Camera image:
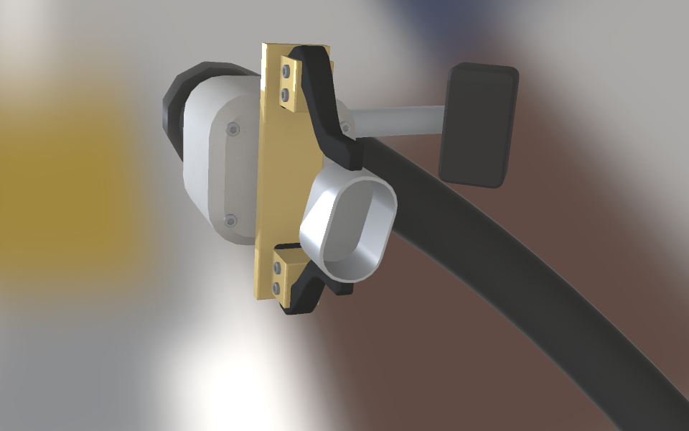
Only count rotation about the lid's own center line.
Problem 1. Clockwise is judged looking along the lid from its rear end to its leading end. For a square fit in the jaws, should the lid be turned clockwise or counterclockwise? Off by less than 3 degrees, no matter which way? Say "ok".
Clockwise

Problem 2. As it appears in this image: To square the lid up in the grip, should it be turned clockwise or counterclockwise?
Counterclockwise

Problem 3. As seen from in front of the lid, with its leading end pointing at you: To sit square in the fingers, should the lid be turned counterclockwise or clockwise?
Counterclockwise
